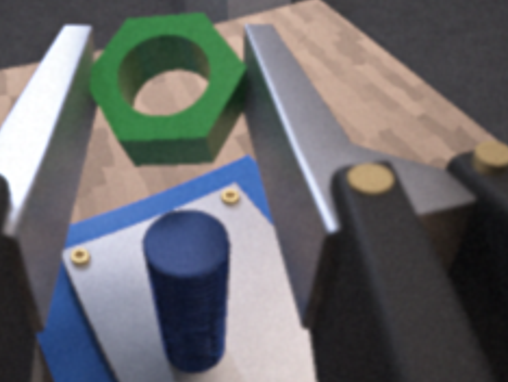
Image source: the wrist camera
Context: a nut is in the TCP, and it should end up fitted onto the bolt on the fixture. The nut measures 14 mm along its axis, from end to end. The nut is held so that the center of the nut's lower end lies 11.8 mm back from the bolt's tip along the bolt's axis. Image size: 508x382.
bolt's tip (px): x=186, y=240
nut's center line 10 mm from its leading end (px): x=166, y=82
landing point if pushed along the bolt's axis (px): x=178, y=147
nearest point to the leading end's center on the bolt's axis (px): x=183, y=201
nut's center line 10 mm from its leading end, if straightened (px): x=171, y=67

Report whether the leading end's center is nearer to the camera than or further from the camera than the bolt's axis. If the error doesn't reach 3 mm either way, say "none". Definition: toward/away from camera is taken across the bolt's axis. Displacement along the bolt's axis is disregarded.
further

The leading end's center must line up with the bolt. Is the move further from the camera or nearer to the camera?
nearer

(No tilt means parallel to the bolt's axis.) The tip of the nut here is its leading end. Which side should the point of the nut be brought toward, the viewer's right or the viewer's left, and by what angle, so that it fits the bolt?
The viewer's left, 7°

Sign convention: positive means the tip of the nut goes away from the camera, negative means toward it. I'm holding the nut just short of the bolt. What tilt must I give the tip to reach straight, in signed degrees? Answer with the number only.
-22

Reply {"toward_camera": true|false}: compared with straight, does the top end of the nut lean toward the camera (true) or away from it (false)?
{"toward_camera": true}
